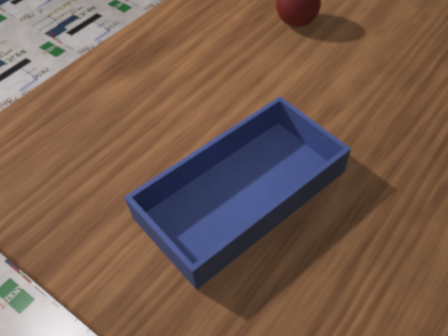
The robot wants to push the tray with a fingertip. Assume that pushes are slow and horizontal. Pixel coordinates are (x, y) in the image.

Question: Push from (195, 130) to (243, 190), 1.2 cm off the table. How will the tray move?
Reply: It slides along with almost no turn.
